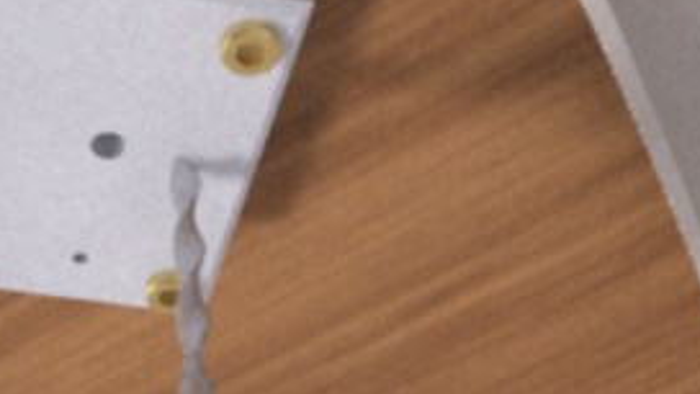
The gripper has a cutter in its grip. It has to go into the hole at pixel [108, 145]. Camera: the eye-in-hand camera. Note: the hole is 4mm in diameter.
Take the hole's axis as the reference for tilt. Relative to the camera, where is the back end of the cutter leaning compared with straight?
Away from the camera

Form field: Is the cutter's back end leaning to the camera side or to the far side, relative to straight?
The back end leans 5° to the far side.

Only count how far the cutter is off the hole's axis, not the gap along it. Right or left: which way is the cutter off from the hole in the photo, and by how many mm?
Right, 8.4 mm

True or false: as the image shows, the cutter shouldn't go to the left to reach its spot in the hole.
False

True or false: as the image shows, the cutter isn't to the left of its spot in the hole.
True

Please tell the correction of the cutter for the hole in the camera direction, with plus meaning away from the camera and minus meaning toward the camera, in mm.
-2.9 mm

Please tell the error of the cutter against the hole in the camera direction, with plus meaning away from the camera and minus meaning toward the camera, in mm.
+2.9 mm

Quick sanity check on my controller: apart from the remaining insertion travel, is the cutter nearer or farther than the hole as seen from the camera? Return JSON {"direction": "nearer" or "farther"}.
{"direction": "farther"}
